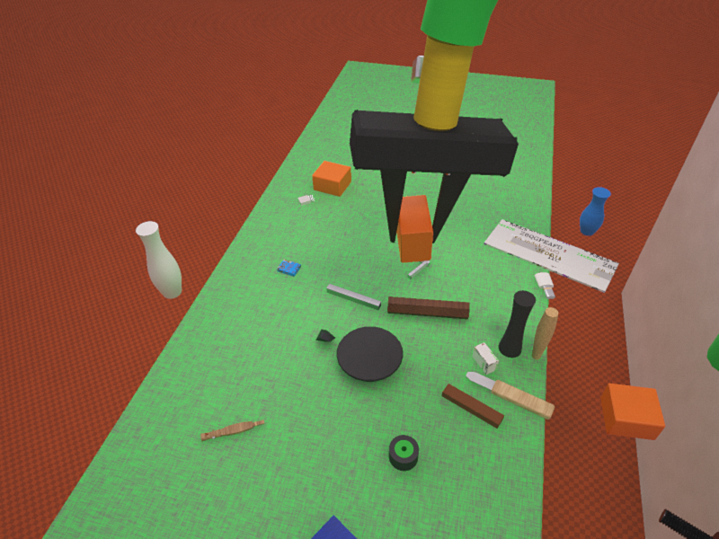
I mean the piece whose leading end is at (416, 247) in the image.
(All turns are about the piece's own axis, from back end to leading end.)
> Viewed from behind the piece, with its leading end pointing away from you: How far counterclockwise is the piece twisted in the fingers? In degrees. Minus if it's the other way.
-10
